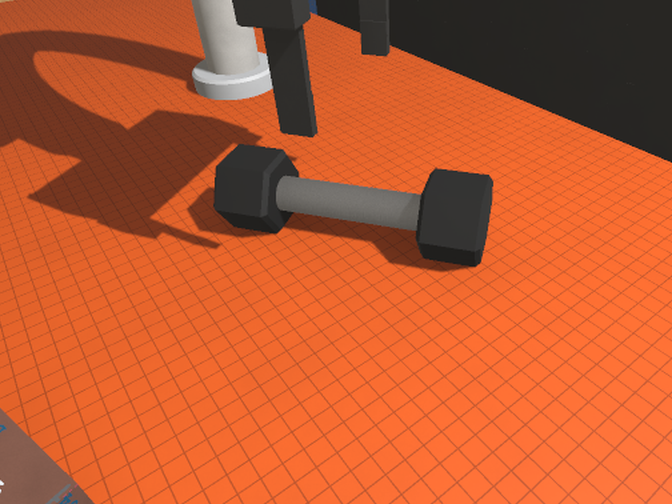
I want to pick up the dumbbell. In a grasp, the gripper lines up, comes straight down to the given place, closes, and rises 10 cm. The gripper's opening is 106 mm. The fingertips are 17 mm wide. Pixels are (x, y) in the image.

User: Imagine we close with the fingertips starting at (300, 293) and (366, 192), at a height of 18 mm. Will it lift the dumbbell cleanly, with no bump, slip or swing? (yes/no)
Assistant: yes
